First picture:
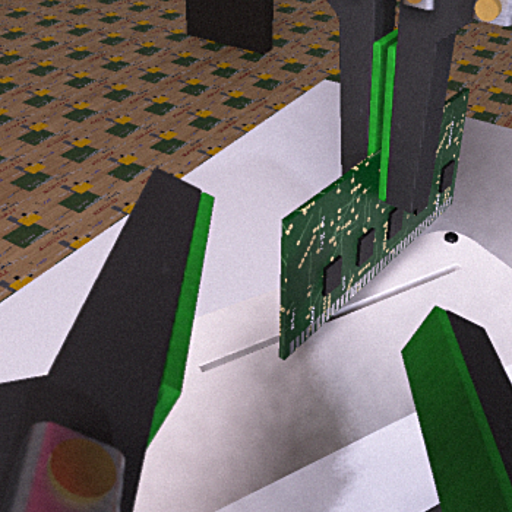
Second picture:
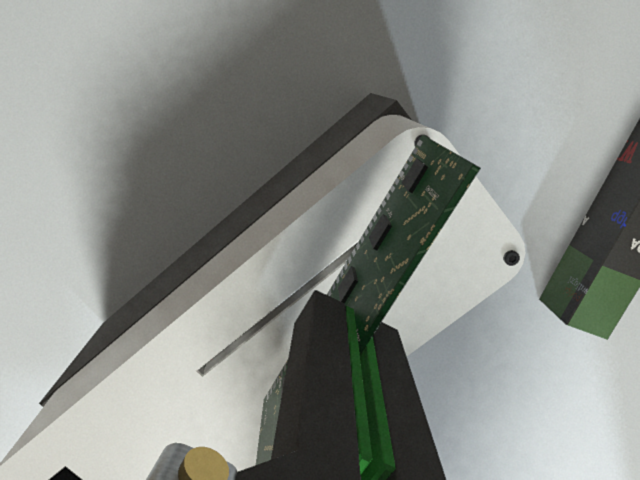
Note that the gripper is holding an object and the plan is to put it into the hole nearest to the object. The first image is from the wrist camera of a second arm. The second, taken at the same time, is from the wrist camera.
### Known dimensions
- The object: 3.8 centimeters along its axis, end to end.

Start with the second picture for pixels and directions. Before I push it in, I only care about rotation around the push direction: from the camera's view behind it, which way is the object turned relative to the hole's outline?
Counterclockwise

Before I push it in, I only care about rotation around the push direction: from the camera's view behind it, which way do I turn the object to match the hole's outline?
Clockwise

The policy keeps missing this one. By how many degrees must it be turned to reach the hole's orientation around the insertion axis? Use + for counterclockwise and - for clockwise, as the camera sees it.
-21°

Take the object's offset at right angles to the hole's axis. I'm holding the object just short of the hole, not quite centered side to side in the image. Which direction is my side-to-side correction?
Leftward.

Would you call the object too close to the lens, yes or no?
Yes

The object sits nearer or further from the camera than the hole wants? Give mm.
Nearer, 5.5 mm.
